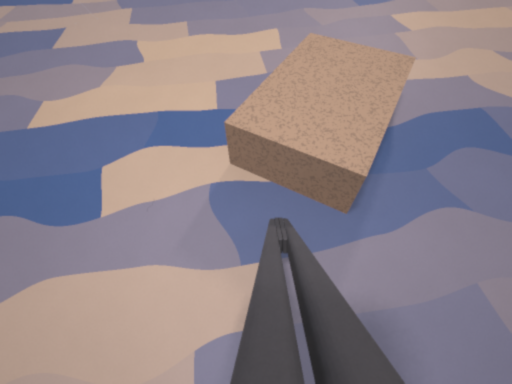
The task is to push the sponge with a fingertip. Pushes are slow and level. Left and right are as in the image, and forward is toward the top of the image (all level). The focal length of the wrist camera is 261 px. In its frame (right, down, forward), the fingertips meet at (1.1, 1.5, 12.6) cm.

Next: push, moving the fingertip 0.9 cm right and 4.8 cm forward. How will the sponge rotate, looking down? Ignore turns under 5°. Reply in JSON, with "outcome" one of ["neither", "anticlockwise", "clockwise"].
{"outcome": "clockwise"}

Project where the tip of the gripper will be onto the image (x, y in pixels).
(290, 150)

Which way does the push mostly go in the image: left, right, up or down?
up

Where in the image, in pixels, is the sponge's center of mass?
(325, 108)
